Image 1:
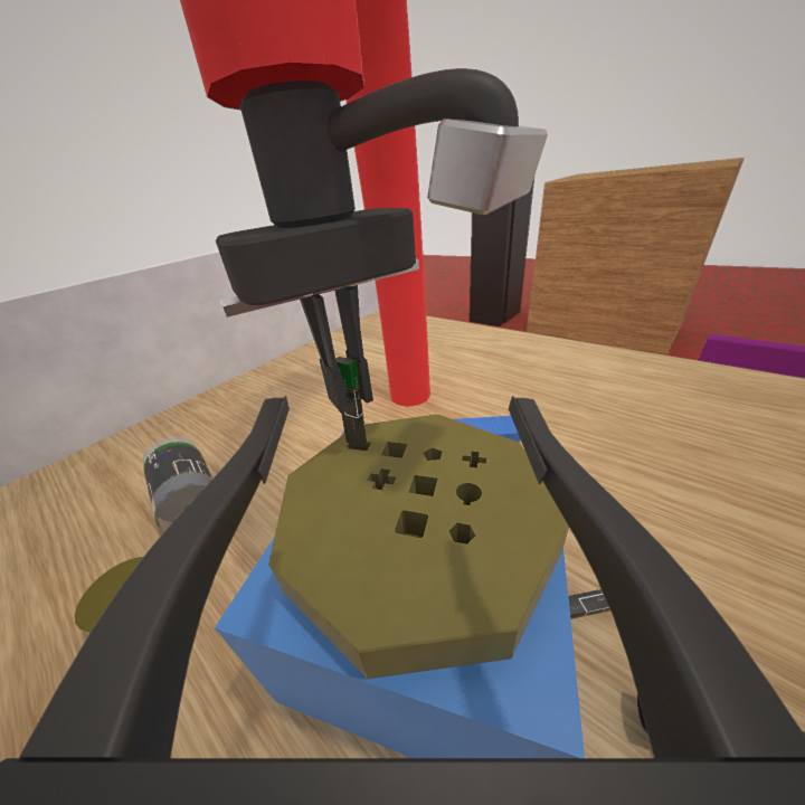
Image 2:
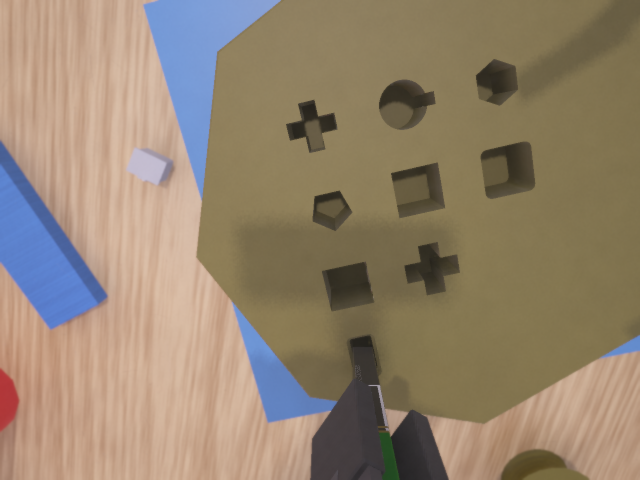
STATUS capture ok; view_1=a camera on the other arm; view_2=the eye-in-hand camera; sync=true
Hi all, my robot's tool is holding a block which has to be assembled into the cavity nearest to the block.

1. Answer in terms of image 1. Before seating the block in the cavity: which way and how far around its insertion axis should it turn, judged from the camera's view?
counterclockwise 11.9°
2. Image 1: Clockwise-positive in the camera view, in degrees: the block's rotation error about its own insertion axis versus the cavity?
11.9°
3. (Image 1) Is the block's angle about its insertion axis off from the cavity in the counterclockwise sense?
No.
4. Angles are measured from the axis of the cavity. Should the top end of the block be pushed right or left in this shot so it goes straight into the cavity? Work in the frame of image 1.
Left.
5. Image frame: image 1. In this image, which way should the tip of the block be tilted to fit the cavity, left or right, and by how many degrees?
Right, 2.6 degrees
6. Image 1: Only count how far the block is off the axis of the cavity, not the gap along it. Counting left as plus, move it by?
-1.2 mm
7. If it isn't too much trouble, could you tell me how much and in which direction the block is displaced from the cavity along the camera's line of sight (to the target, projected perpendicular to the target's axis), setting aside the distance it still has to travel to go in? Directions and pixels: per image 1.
2.1 mm away from the camera
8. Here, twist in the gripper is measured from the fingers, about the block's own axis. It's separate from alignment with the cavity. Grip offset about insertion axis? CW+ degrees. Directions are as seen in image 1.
-31.8°
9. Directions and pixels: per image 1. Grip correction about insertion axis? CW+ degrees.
+31.8°
